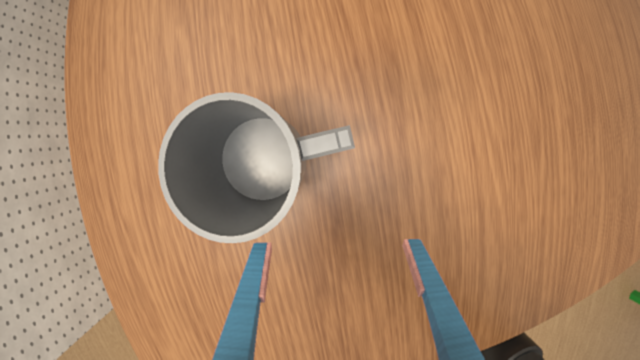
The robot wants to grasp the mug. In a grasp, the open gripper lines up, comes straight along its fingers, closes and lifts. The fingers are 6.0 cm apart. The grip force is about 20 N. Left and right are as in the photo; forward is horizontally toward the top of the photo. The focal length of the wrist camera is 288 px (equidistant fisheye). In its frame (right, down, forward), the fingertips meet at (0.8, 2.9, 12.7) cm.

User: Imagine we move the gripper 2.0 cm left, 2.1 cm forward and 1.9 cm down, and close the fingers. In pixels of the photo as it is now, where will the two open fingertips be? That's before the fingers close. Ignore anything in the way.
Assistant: (237, 191) and (355, 190)

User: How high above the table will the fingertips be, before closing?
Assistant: 9.1 cm

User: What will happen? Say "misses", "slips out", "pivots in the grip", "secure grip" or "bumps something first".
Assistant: secure grip

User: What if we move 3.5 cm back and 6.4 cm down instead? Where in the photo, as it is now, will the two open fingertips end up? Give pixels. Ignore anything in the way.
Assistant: (287, 261) and (372, 259)

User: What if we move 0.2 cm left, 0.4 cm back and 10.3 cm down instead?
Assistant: (288, 206) and (362, 205)

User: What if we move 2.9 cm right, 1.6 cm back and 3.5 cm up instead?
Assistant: (341, 319) and (488, 301)

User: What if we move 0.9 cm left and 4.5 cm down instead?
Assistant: (268, 219) and (367, 218)
